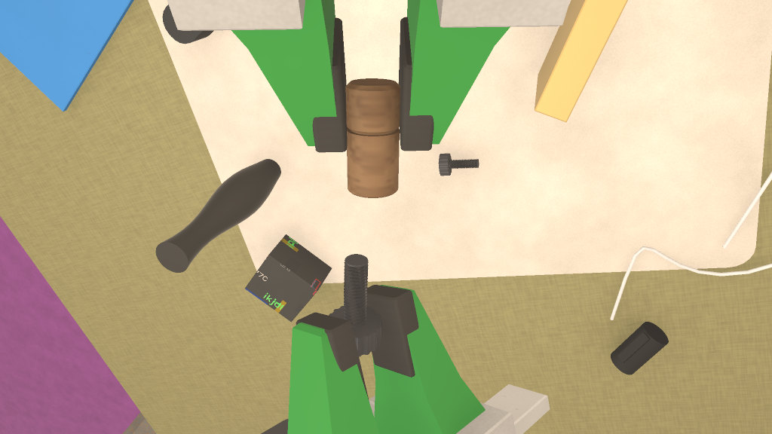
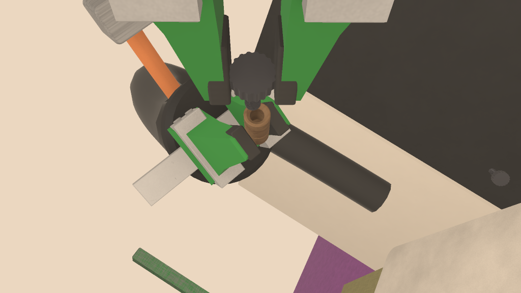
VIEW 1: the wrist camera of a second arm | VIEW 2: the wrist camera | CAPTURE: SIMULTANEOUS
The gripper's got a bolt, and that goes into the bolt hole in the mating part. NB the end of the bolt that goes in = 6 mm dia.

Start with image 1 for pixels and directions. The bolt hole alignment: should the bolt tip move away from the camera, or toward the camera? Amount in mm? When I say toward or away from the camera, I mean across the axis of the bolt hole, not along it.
toward, 2 mm
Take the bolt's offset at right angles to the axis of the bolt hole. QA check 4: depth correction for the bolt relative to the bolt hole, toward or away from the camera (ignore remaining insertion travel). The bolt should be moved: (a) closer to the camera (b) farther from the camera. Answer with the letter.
a
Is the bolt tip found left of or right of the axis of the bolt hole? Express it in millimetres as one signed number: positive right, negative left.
-4
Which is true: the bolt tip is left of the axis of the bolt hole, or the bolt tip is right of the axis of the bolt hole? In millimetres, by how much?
left, 4 mm
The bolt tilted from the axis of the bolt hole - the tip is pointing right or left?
right
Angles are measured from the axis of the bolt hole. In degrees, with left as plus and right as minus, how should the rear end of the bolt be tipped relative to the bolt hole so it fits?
-2°
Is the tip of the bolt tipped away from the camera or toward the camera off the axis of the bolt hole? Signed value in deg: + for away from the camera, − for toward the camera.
-3
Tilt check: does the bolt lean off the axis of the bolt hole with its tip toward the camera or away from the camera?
toward
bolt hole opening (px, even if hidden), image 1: (372, 189)
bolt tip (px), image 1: (356, 259)
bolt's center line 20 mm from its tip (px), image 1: (354, 325)
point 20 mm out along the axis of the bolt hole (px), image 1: (372, 266)
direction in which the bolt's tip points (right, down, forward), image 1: [0.05, -0.90, -0.44]
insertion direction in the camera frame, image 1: [0.01, -0.92, -0.40]
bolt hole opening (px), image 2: (257, 114)
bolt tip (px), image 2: (252, 103)
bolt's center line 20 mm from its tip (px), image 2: (252, 79)
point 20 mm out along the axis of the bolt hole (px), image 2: (257, 92)
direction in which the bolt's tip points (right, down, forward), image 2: [-0.02, 0.26, 0.96]
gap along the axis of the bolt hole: 19 mm
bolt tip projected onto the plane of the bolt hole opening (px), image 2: (253, 123)
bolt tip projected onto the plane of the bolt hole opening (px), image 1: (355, 186)
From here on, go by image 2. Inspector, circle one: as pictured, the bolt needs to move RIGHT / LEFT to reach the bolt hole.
Right
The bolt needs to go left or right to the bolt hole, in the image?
Right
